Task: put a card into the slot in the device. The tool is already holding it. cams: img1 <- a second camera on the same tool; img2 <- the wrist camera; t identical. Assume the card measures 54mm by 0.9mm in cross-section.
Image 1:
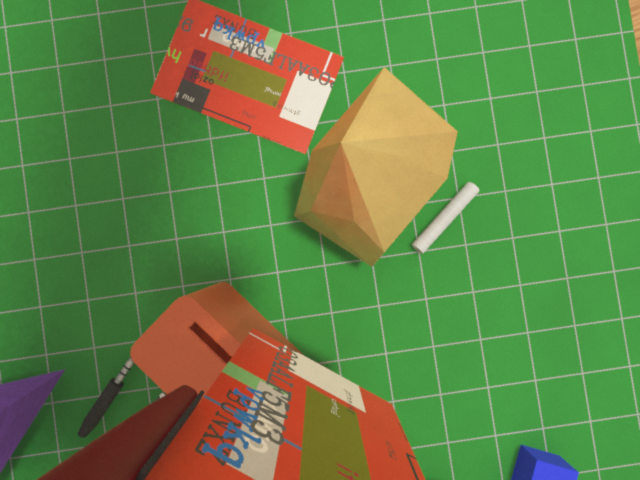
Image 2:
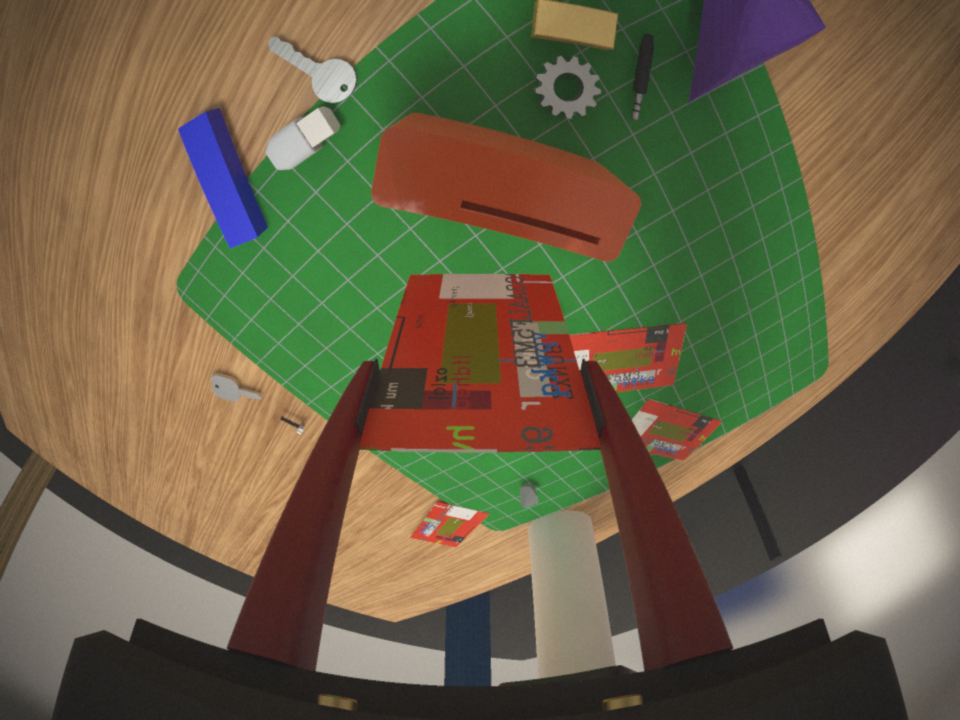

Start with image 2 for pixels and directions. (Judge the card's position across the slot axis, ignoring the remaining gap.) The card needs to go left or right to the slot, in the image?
Right
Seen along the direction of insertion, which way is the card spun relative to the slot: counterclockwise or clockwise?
It's spun counterclockwise.
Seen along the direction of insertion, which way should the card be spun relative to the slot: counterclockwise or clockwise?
It should be spun clockwise.
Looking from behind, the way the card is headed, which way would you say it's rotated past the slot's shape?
Counterclockwise.
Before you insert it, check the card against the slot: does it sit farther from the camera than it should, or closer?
Farther
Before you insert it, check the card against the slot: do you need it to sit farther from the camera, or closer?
Closer
